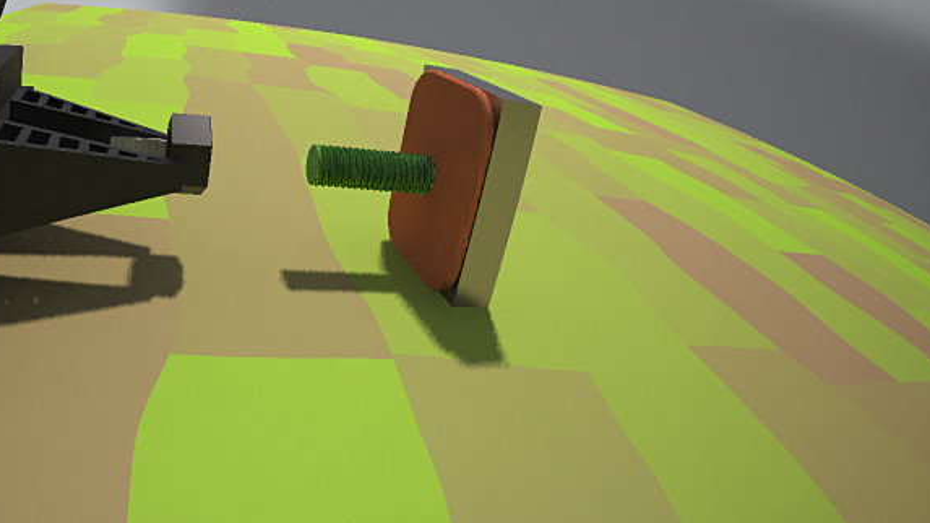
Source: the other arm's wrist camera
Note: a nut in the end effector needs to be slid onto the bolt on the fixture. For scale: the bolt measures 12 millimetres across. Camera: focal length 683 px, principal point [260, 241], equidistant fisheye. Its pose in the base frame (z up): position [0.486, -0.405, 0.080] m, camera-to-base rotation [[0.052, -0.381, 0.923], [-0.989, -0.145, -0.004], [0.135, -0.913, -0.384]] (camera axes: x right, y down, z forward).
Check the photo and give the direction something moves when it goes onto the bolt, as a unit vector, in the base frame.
[0.24, -0.97, 0.00]
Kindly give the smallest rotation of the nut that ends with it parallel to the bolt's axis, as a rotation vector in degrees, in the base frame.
[0, 0, 0]
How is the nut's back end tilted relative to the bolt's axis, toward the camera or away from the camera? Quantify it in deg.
0°
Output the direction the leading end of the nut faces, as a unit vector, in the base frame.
[0.24, -0.97, 0.00]
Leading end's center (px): [206, 156]
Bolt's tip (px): [311, 164]
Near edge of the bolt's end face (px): [317, 165]
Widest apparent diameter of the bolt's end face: 41 px
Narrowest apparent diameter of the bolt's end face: 12 px
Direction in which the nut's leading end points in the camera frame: [0.97, 0.05, 0.22]
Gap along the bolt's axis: 30 mm
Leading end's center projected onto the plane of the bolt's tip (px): [311, 164]
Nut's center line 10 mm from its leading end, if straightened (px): [168, 153]
